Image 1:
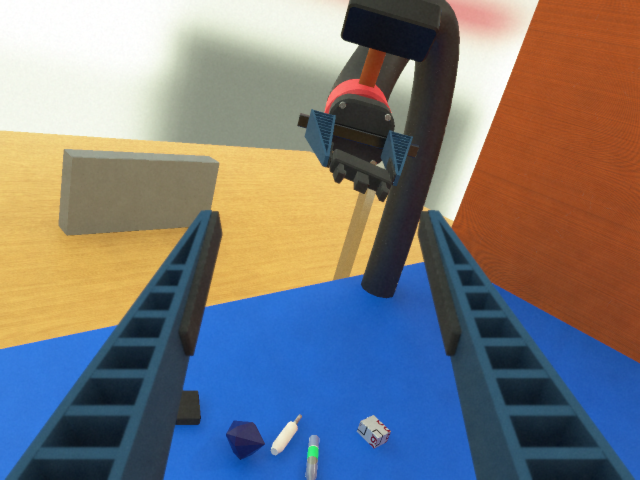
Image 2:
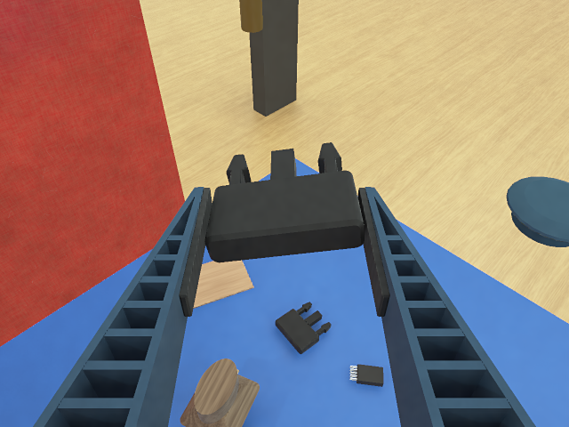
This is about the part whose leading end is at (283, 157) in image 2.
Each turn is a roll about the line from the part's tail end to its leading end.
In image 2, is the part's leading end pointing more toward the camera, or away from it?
away

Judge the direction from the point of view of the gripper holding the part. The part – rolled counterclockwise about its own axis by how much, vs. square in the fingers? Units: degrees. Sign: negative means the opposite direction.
8
